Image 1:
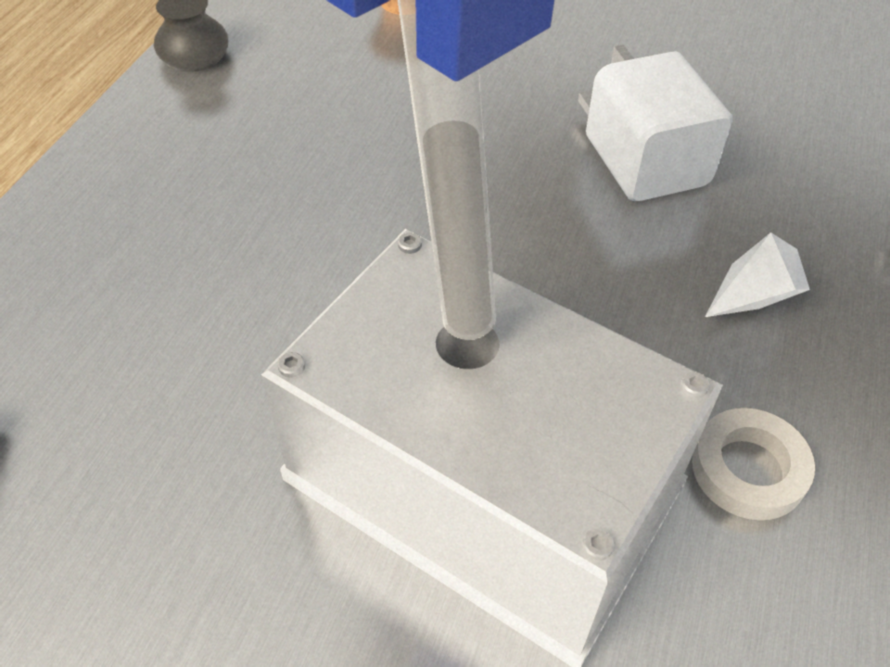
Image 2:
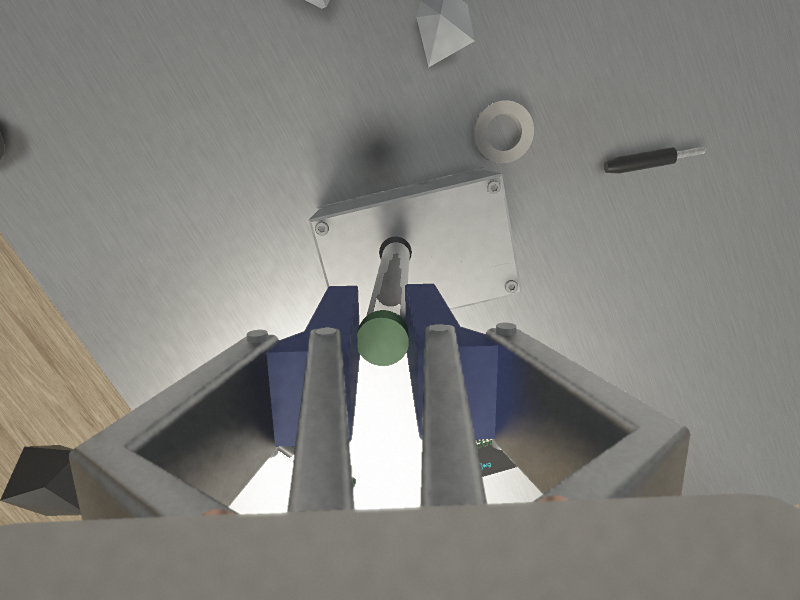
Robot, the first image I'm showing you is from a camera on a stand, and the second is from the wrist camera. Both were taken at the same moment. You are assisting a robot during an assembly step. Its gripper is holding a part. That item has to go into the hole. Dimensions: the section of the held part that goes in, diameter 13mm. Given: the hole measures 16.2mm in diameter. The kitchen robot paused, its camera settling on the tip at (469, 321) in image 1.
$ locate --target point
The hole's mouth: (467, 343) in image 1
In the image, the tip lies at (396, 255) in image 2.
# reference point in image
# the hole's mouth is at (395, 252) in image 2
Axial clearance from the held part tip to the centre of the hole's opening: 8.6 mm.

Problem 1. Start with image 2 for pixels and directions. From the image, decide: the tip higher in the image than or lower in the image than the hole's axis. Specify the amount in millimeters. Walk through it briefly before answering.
Tip at (396, 255), hole at (395, 252)
Gap along the axis ≈ 8.6 mm
Pushed straight in, it lands at (395, 251)
Its miss has a component of 0.8 px up in the image
Scale that way ≈ 2.0 px/mm
Offset = 0.8 / 2.0 = 0.4 mm
Final answer: higher, 0.4 mm

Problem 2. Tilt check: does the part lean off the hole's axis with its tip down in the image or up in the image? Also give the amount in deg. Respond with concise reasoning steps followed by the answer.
Tip at (396, 255)
50 mm back along its center line: (391, 287)
If it were straight, that would be at (400, 280)
The difference has a component of 7.7 px down in the image
At about 2.5 px/mm, that's 7.7 / 2.5 = 3.1 mm
Its back end leans asin(3.1 / 50) = 4° that way, so its tip points up in the image
Final answer: up, 4°

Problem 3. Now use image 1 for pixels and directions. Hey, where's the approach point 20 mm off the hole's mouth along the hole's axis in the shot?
(469, 291)

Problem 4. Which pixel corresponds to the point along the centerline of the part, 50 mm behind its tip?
(453, 163)

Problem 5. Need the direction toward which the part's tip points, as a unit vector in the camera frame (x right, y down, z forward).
[0.09, 0.63, 0.77]

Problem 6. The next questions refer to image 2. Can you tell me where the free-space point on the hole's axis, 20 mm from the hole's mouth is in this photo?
(396, 260)

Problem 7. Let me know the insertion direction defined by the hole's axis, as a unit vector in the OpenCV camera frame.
[-0.04, -0.27, 0.96]

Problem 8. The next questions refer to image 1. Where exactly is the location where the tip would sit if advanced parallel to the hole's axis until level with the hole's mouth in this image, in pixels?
(468, 342)
